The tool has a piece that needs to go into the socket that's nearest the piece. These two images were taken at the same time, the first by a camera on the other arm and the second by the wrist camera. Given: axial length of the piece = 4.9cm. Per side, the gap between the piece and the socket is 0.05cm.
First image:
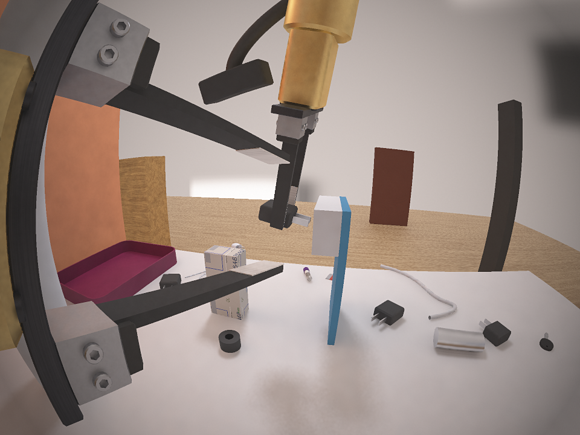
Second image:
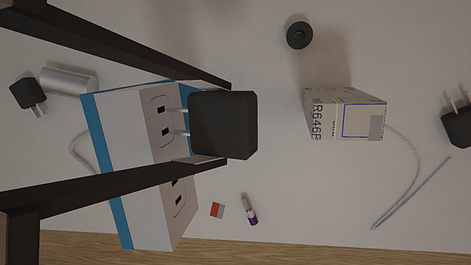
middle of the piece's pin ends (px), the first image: (309, 222)
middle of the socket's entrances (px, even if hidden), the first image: (314, 222)
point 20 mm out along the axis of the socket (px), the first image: (294, 221)
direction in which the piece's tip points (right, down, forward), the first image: [0.95, 0.28, -0.14]
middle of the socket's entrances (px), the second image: (163, 120)
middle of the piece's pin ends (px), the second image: (171, 120)
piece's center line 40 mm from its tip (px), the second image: (236, 124)
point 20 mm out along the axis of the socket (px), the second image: (196, 118)
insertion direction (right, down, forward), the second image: [-0.97, 0.04, 0.23]
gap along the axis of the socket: 5.0 mm
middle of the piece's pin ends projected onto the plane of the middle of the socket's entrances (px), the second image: (163, 121)
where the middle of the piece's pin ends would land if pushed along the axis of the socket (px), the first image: (314, 222)
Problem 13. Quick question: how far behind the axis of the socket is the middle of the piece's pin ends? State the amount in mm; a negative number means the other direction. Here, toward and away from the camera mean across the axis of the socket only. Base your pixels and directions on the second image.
-0.3
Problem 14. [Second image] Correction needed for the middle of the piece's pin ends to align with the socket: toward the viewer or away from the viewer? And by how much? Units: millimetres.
away, 0.3 mm
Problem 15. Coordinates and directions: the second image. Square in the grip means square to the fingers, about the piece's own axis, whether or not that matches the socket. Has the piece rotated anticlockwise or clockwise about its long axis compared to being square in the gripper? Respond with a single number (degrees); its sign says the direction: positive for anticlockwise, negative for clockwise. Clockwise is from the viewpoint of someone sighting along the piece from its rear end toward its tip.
13
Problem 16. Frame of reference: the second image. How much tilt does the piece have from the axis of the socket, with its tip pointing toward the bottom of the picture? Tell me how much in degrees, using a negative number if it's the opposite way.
-5
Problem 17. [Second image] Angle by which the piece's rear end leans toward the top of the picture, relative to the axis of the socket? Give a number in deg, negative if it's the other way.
-5
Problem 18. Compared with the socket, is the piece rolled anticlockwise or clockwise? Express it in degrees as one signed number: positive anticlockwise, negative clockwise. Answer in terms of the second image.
-4
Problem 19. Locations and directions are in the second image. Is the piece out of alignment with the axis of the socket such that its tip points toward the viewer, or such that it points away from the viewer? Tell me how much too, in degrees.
away, 11°
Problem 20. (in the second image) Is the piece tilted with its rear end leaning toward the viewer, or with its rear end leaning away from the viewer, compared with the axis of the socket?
toward
